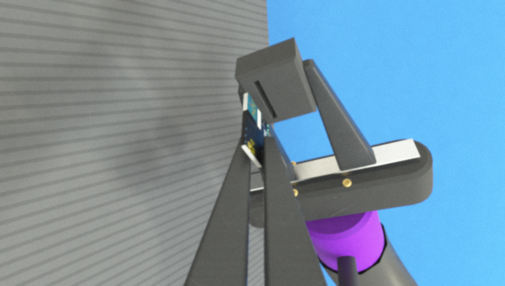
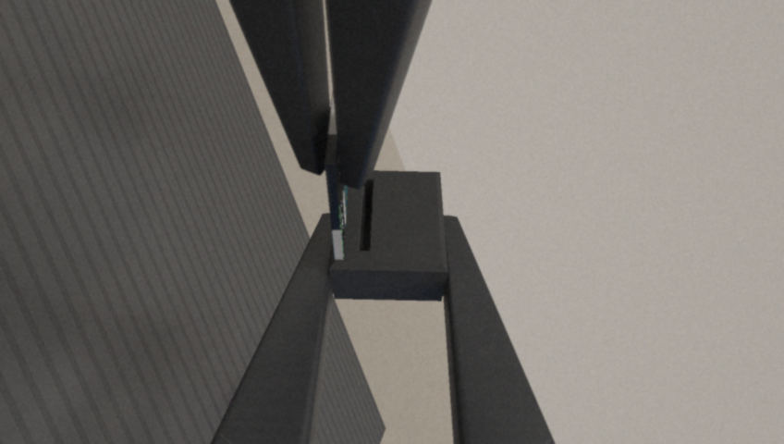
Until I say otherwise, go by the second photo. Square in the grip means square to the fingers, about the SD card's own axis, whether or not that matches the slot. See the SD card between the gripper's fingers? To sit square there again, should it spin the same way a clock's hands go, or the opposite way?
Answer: It should spin the same way as a clock's hands, by 26°.
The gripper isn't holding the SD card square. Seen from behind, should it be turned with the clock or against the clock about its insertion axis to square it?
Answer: It should be turned with the clock.
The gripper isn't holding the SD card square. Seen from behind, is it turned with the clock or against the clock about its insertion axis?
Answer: It's turned against the clock.
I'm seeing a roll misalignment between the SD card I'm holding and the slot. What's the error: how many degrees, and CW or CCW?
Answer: 2° CCW
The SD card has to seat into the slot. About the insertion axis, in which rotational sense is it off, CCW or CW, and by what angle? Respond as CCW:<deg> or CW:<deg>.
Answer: CCW:2
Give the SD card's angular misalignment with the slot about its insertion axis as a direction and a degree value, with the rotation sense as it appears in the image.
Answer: anticlockwise 2 deg
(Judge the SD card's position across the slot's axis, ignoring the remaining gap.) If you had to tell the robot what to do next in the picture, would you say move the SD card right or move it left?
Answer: I'd say move it right.
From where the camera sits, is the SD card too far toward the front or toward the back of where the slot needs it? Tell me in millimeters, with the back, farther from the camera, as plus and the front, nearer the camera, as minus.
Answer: -3 mm
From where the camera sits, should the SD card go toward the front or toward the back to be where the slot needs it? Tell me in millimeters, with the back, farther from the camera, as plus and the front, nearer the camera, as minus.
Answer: +3 mm
